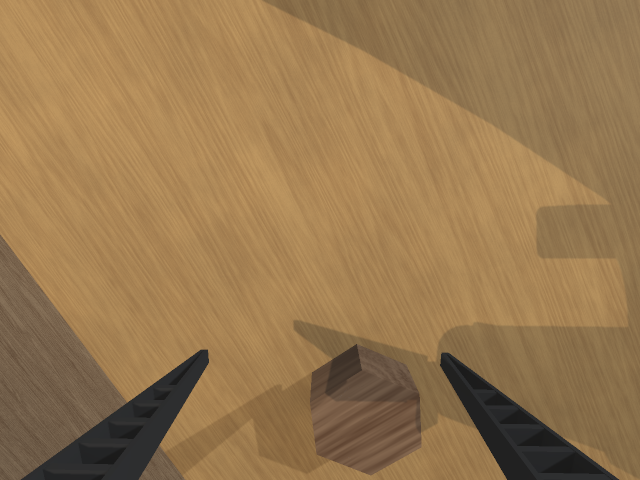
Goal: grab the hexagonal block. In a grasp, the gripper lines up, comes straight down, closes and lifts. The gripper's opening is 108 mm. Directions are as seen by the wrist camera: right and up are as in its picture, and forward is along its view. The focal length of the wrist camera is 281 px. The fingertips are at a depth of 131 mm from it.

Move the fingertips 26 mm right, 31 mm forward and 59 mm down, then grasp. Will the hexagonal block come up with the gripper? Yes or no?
No

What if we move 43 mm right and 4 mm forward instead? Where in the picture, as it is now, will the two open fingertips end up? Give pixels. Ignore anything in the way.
(299, 352) and (525, 355)

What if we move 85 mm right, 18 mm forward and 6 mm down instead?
(382, 353) and (588, 355)
